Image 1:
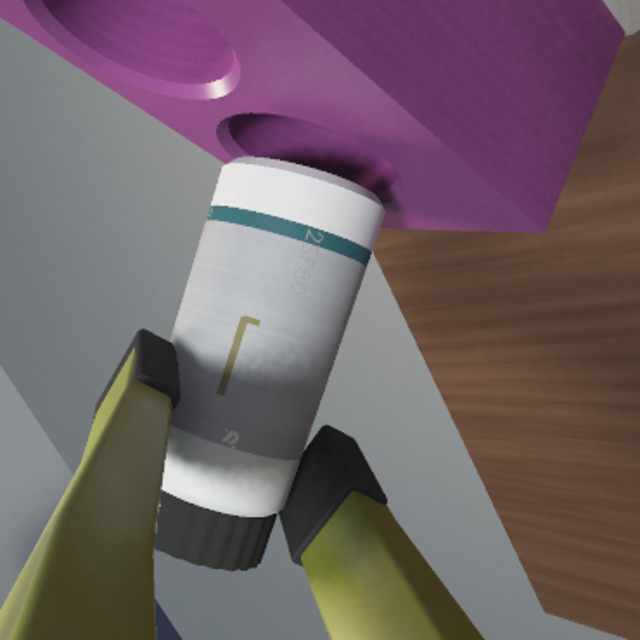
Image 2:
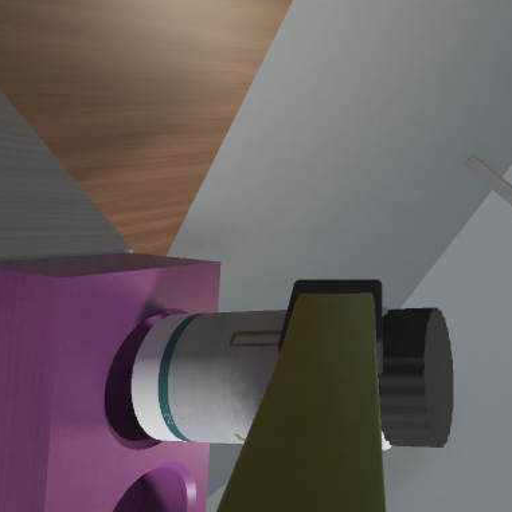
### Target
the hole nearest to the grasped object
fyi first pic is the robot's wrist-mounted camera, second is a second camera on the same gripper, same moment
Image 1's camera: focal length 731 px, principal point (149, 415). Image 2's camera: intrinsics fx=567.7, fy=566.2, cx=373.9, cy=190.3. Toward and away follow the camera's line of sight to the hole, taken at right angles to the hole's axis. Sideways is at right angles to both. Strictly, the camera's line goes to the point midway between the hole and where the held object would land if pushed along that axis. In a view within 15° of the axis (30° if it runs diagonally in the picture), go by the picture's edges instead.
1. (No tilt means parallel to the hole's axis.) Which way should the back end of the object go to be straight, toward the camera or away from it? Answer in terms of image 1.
Toward the camera, by 8°.
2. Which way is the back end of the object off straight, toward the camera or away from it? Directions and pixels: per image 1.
Away from the camera, by 8°.
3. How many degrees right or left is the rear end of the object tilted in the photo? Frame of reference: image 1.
4° right.
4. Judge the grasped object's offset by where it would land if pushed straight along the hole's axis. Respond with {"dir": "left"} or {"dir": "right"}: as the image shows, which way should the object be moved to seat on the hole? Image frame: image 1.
{"dir": "left"}
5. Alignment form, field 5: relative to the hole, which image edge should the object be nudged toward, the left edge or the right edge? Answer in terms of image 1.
Left edge
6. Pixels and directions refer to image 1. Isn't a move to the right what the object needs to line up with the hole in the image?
No
